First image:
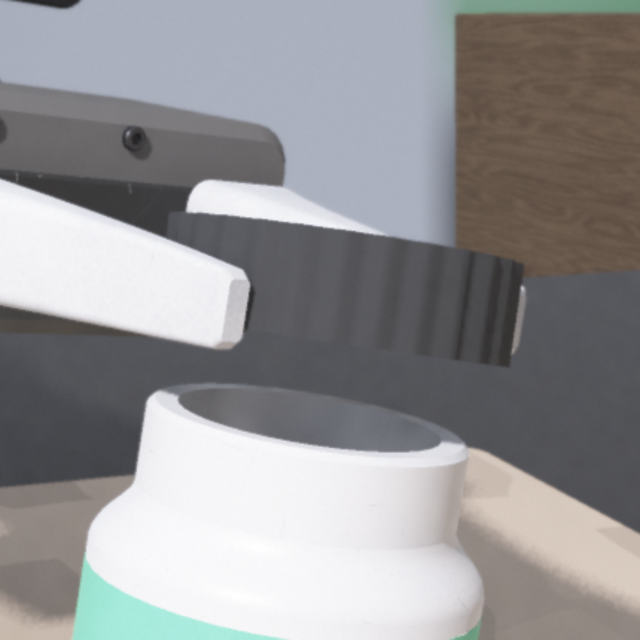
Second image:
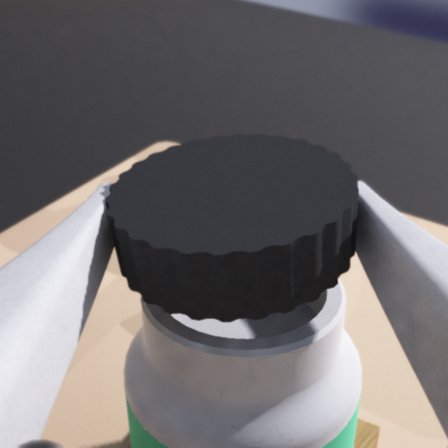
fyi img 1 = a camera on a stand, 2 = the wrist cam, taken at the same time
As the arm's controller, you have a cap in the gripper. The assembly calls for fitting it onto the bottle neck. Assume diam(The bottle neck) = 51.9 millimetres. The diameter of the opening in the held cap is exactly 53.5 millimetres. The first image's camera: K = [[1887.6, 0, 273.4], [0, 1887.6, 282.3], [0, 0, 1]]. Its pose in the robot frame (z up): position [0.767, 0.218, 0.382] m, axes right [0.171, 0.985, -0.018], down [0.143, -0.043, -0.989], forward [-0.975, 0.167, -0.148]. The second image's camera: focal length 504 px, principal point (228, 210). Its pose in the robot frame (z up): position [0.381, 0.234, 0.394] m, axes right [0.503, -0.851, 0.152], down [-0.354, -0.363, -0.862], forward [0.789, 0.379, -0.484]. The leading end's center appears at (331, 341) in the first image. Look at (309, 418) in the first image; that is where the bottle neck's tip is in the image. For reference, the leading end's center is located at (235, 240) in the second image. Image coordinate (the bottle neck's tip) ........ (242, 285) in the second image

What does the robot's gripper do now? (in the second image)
Swing the cap's back end 5 deg right and 6 deg to the far side, pivoting on its leading end. Shift the cap 2 mm right. Then push it straight on.
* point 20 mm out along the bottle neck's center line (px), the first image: (329, 295)
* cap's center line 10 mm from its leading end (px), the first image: (340, 279)
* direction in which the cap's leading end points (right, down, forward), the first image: [-0.15, 0.99, -0.02]
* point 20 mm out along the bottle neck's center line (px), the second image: (243, 214)
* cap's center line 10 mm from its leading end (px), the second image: (232, 205)
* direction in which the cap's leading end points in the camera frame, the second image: [0.08, 0.86, 0.51]
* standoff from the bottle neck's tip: 13 mm
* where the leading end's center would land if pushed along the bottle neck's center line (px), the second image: (235, 284)
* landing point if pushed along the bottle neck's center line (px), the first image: (318, 418)
